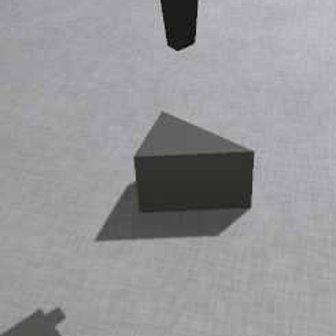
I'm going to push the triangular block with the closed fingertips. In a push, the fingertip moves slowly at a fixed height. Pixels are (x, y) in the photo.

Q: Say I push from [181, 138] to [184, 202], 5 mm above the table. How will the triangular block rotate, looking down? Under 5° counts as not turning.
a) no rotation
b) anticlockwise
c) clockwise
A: b
